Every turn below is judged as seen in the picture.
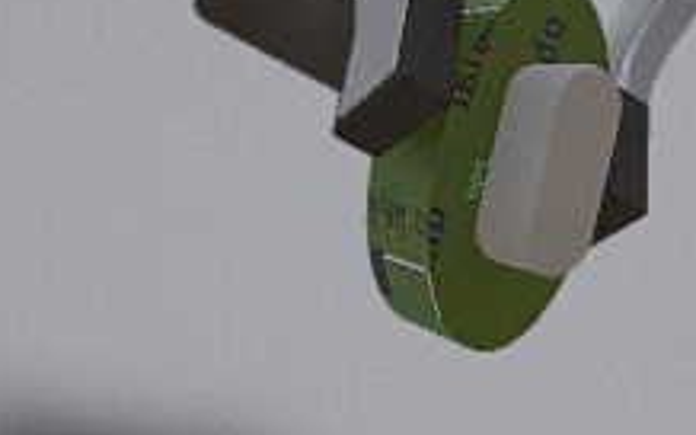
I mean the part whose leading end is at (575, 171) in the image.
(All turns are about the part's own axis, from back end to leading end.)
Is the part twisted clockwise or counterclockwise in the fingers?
Counterclockwise
